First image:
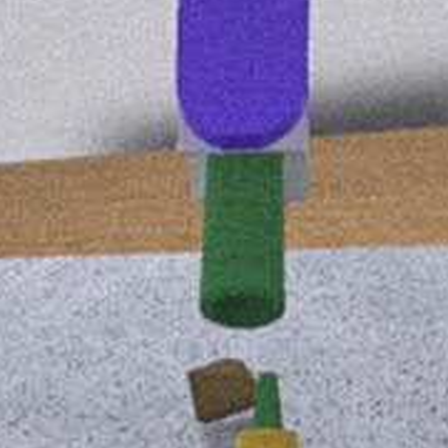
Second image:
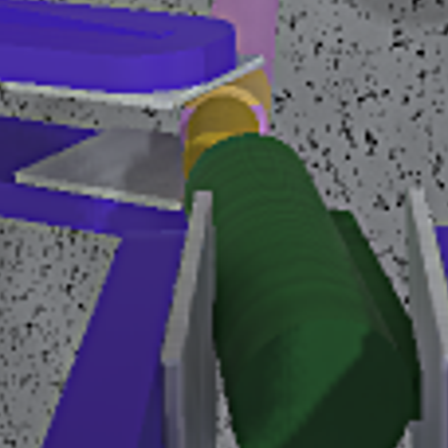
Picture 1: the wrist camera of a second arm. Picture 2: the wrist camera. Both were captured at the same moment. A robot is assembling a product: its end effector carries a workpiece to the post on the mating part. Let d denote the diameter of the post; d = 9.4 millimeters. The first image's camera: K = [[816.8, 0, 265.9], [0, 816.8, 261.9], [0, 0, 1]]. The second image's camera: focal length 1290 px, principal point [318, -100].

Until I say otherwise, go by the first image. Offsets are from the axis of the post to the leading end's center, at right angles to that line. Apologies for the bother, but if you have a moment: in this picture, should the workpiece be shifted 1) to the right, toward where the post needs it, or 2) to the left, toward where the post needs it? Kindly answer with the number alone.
1
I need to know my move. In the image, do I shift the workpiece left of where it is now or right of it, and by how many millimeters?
Right of it, 4.0 mm
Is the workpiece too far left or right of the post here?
left
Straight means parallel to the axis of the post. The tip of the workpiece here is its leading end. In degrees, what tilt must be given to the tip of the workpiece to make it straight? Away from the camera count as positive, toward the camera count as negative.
+10°
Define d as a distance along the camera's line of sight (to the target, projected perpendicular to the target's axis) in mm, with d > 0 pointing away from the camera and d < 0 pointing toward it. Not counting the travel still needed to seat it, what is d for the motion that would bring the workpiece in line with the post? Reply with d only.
-4.9
